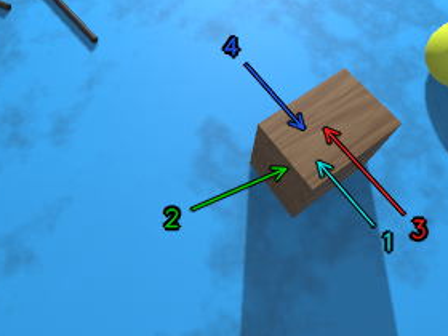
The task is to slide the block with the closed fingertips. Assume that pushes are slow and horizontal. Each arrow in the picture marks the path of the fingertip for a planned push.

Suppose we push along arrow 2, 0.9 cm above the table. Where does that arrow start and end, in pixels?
From (192, 209) to (285, 168)

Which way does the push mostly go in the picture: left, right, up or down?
right

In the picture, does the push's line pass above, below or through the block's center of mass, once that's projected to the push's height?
Through it

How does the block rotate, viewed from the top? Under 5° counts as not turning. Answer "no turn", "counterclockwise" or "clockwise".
no turn
